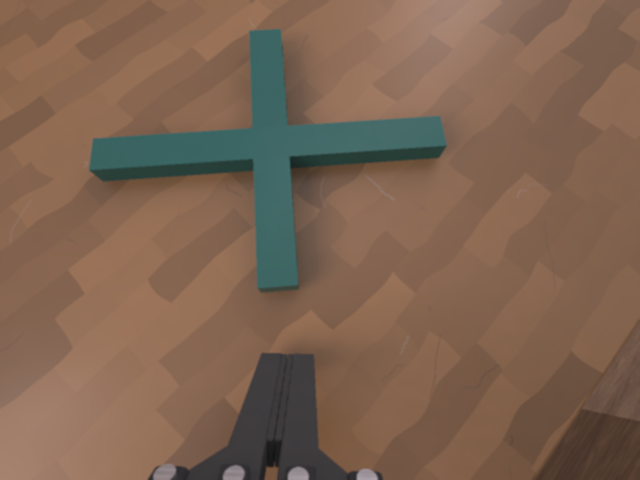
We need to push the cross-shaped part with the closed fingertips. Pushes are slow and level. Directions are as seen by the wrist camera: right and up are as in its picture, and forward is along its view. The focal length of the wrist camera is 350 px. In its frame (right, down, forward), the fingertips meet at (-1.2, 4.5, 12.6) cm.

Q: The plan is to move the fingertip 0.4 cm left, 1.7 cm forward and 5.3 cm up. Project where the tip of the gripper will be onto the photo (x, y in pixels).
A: (281, 220)

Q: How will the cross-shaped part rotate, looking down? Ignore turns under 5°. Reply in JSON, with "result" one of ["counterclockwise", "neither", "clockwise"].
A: {"result": "neither"}

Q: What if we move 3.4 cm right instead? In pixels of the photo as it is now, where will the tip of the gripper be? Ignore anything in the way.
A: (381, 364)
